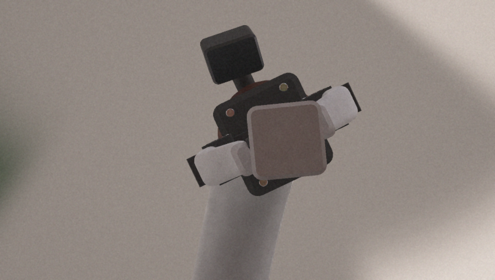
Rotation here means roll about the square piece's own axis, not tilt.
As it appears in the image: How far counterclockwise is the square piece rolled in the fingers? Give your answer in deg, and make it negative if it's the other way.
-19.8
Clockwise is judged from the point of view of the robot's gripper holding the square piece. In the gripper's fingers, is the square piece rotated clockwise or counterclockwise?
counterclockwise
